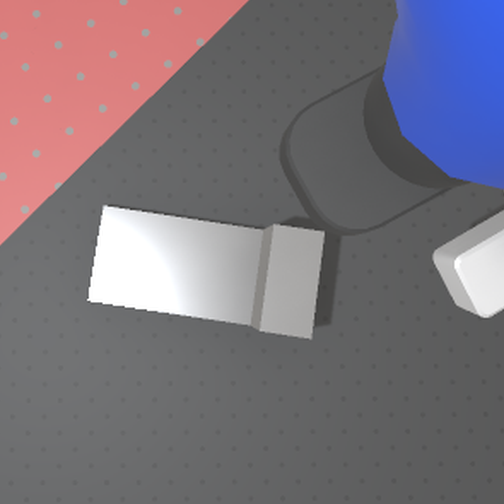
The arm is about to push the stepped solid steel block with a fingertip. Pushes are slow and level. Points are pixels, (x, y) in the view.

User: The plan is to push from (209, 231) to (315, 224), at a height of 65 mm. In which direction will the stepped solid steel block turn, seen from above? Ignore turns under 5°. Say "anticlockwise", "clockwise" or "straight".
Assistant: clockwise
